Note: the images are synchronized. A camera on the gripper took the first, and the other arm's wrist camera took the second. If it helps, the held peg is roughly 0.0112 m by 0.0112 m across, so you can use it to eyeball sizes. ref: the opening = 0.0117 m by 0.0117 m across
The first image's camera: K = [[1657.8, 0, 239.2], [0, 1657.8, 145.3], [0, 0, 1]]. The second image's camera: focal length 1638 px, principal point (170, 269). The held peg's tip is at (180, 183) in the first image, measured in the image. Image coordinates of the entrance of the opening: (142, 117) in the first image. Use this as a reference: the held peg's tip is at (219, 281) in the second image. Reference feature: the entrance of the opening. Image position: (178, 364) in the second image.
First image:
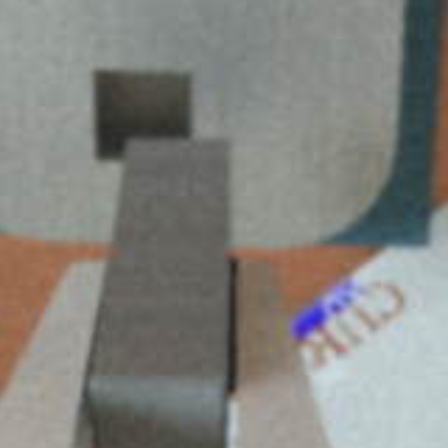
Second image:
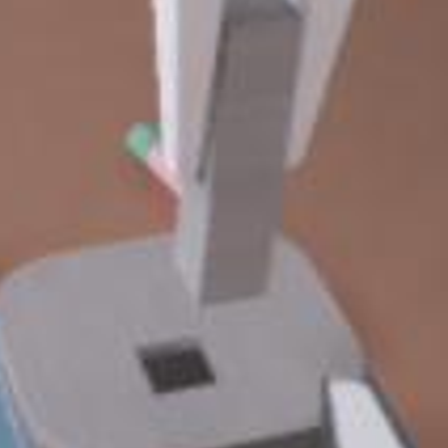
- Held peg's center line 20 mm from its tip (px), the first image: (173, 269)
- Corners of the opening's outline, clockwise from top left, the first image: (93, 69), (192, 72), (191, 163), (95, 160)
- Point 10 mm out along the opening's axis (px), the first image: (134, 150)
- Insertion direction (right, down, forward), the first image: [0.05, -0.39, 0.92]
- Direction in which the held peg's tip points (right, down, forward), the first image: [0.00, -0.41, 0.91]
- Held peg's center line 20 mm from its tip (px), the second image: (231, 177)
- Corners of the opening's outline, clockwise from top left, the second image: (133, 348), (201, 334), (225, 381), (155, 396)
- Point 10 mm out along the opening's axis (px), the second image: (180, 317)
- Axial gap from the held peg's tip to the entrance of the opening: 1.7 cm
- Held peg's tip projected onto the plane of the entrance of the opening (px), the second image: (214, 361)
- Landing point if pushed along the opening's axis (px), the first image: (191, 125)
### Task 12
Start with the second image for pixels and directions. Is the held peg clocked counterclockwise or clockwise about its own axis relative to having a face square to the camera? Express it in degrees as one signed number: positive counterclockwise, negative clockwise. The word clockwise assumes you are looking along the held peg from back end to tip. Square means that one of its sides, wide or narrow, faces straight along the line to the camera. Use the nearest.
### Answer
25
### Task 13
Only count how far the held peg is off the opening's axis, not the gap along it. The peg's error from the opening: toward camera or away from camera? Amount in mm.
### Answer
Away from camera, 1 mm.
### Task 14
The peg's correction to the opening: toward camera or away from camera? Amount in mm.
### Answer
Toward camera, 1 mm.
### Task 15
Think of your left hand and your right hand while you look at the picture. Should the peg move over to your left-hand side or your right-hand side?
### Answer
It should move over to the left-hand side.
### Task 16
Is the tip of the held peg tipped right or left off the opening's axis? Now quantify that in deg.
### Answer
3° left
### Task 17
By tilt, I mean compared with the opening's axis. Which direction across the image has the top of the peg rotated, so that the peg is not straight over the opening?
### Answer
Right
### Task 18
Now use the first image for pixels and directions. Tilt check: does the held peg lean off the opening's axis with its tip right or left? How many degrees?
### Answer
3° left
